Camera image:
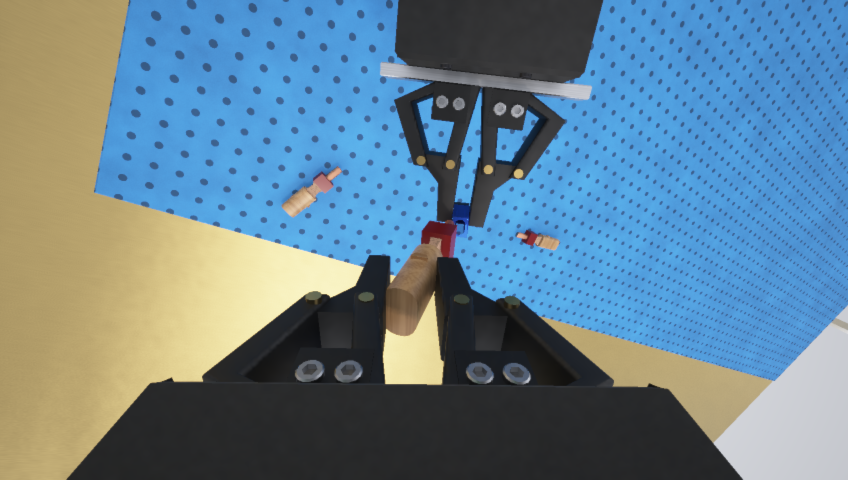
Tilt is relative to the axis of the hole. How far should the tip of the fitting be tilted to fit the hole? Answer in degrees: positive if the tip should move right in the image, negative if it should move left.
-9.1°
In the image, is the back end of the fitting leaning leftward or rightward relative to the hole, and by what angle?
Leftward, 9.1°
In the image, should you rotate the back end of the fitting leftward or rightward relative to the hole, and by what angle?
Rightward, 9.1°
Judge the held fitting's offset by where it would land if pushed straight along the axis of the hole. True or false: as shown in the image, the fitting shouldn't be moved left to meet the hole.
True
